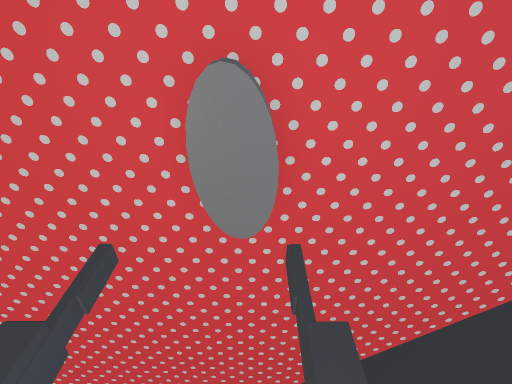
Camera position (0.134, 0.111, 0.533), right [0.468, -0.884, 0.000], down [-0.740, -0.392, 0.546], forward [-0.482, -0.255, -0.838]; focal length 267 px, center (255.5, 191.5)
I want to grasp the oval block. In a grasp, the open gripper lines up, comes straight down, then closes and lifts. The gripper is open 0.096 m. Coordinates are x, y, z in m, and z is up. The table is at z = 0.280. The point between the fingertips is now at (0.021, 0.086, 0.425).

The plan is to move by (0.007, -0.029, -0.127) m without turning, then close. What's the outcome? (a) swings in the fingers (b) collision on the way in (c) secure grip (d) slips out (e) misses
b

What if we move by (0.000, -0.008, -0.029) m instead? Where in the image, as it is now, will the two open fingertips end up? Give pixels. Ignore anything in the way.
(148, 224) and (292, 224)

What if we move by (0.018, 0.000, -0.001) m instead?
(124, 229) and (303, 229)

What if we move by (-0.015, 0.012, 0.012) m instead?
(76, 279) and (254, 279)

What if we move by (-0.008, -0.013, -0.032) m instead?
(153, 231) and (291, 232)

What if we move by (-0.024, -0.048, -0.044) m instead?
(195, 251) and (316, 251)

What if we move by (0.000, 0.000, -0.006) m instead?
(120, 244) and (285, 244)

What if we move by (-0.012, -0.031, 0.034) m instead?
(143, 336) and (332, 336)

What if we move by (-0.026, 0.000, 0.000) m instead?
(106, 279) and (263, 279)
